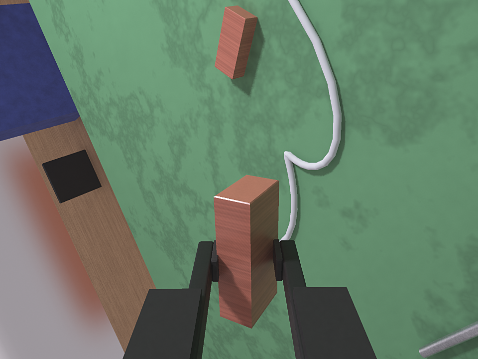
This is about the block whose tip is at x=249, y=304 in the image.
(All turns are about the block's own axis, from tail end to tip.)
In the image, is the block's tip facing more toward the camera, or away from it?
away

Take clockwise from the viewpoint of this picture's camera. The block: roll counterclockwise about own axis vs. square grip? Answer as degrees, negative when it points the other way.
-29
